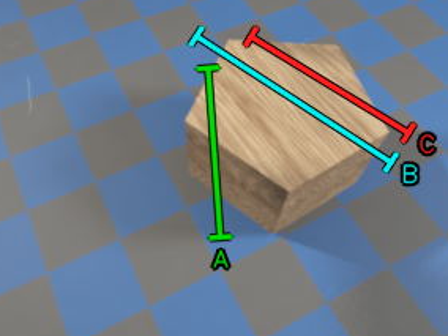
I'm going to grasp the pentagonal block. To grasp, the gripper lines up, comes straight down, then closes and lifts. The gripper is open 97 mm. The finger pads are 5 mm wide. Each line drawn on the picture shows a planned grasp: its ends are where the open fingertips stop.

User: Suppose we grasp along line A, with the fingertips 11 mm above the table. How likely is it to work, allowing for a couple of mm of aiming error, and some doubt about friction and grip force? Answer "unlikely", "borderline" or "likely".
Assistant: unlikely
